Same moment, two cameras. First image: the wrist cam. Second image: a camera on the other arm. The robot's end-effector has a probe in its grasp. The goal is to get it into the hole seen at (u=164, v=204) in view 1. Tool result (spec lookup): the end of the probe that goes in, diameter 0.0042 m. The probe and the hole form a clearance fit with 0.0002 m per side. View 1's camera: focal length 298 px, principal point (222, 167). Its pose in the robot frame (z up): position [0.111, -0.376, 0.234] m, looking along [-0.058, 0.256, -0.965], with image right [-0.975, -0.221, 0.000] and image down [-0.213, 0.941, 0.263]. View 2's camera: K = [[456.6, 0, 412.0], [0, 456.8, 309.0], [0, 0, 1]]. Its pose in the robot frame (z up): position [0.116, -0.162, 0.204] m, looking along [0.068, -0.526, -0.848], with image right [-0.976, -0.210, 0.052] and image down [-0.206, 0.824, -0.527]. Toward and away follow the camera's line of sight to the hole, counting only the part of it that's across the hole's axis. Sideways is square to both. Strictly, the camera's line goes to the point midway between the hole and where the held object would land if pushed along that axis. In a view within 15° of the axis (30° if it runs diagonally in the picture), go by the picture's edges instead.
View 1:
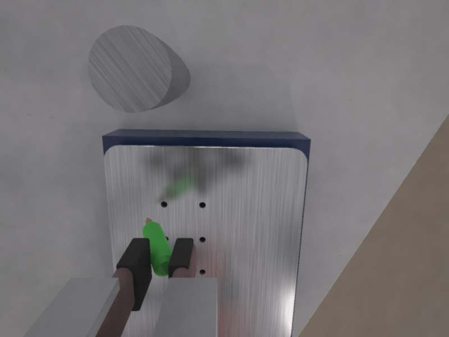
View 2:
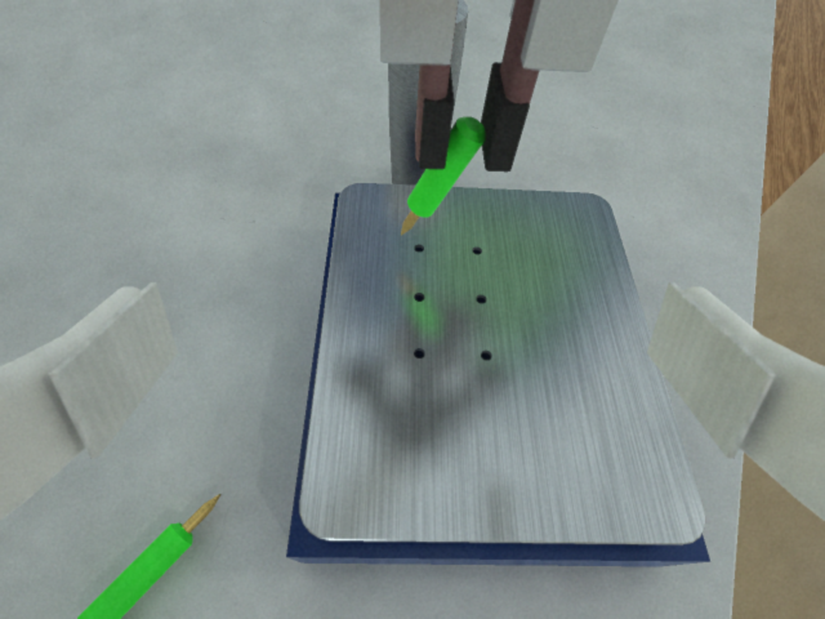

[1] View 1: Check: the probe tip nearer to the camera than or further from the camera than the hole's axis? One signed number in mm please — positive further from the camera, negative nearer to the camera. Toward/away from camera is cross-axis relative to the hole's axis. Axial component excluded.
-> 7.3
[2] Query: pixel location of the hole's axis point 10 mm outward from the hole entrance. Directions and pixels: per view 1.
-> (161, 210)
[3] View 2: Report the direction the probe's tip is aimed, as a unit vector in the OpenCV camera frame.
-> [-0.42, 0.47, 0.77]
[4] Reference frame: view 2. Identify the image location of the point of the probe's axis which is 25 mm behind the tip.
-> (428, 194)
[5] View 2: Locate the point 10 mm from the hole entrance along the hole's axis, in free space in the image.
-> (420, 233)
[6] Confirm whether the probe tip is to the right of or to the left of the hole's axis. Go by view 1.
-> Left
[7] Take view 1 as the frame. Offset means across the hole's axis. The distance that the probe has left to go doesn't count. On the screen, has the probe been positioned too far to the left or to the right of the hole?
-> It has been positioned too far to the left.
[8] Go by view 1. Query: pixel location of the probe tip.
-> (147, 217)
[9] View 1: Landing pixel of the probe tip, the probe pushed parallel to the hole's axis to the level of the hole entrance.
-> (152, 209)
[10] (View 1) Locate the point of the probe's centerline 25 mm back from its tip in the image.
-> (153, 235)
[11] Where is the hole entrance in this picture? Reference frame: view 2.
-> (419, 248)
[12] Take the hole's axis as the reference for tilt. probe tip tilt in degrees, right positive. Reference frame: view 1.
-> -19
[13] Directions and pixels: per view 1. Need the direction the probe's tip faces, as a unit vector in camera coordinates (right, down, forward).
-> [-0.37, -0.25, 0.89]
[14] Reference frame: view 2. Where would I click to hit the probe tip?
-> (401, 234)
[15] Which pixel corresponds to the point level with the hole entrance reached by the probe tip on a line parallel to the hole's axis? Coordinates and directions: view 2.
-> (400, 254)
